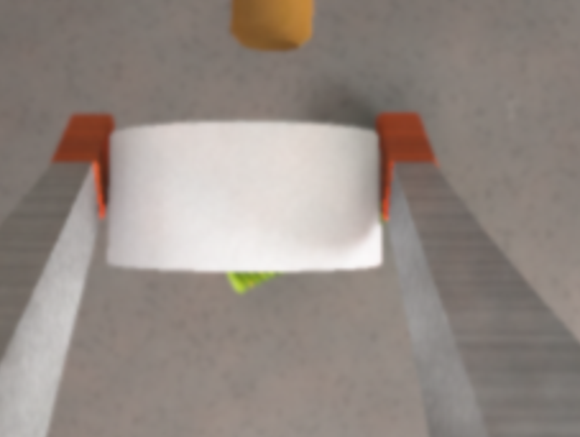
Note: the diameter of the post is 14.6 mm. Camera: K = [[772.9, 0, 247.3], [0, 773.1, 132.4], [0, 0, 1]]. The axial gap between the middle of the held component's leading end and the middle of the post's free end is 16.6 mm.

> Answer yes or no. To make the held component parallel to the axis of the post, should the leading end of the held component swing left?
no

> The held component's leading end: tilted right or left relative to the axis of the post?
left
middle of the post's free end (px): (270, 45)
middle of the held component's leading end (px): (244, 136)
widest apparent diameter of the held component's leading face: 267 px
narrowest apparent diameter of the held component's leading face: 28 px
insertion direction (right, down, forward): [0.05, -0.99, 0.10]
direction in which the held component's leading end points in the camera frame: [0.00, -0.99, 0.11]
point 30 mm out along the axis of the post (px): (261, 214)
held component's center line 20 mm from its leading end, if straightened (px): (238, 251)
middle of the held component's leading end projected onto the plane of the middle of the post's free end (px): (249, 44)
